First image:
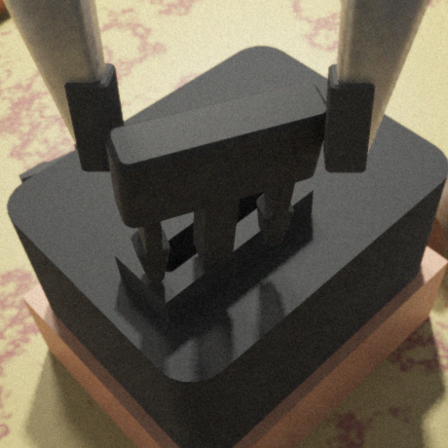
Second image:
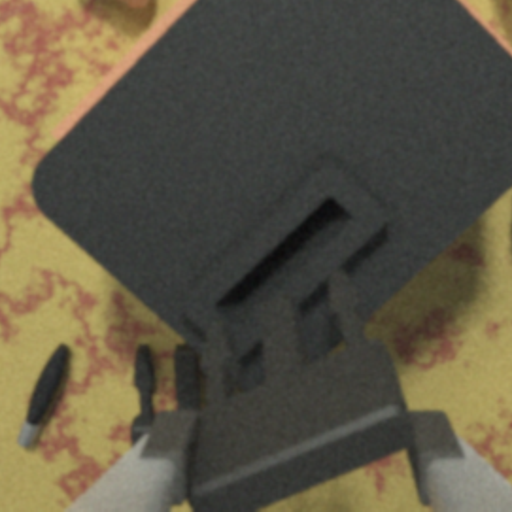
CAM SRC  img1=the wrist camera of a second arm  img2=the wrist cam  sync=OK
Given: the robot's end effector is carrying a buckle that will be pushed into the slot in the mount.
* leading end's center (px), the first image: (212, 251)
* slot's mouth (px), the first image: (217, 221)
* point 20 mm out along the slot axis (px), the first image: (212, 162)
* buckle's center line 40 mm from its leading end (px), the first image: (220, 141)
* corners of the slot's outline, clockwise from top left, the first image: (147, 255), (260, 173), (282, 189), (168, 274)
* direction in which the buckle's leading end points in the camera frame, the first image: [-0.09, 0.49, 0.86]
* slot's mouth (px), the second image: (282, 262)
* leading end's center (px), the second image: (280, 308)
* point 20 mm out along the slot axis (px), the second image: (280, 307)
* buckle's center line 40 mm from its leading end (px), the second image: (298, 446)
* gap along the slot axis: 1.4 mm
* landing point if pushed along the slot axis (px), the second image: (280, 305)
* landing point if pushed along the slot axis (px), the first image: (213, 254)
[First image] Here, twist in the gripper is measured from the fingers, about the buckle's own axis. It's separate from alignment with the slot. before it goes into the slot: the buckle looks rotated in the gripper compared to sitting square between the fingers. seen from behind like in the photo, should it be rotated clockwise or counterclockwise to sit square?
clockwise
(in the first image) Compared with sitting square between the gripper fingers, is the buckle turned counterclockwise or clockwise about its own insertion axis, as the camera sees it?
Counterclockwise
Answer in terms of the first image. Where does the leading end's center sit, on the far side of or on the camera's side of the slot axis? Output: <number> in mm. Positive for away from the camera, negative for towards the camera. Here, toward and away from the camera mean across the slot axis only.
-9.8
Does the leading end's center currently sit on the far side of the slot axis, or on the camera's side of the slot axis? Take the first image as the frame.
camera's side
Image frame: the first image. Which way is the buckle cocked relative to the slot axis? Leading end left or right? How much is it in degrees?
left, 5°
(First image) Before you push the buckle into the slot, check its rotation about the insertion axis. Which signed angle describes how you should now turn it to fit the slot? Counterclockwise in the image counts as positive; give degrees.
+22°
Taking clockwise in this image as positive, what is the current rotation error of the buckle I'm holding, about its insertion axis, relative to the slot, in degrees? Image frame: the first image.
+22°
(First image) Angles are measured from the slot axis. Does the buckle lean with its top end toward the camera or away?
toward
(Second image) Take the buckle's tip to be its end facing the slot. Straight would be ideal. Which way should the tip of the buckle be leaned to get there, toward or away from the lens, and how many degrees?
Away from the lens, 7°
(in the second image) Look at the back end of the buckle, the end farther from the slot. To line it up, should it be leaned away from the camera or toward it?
Toward it
